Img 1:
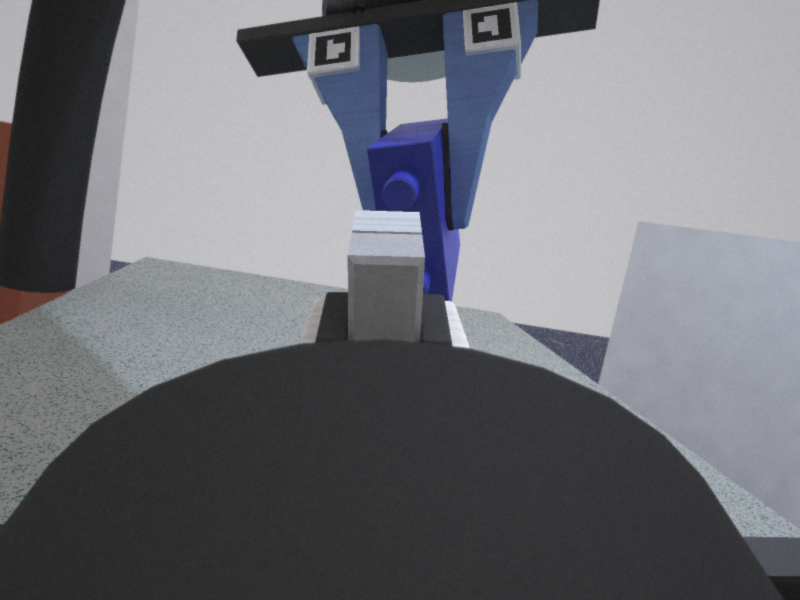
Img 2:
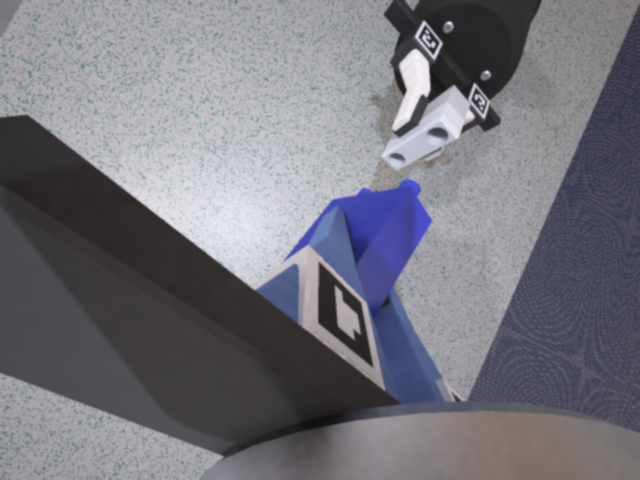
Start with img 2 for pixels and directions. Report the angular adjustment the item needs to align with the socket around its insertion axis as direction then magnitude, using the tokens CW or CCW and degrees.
CCW 10

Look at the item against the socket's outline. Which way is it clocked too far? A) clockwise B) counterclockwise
A

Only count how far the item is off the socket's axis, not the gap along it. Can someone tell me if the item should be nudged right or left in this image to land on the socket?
It should be nudged right.

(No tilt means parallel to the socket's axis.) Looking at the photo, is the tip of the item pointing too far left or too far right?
It's pointing too far right.

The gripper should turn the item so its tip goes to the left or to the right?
So the tip goes to the left.

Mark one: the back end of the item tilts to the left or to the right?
left

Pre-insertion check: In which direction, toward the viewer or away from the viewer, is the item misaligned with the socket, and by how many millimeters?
Toward the viewer, 3 mm
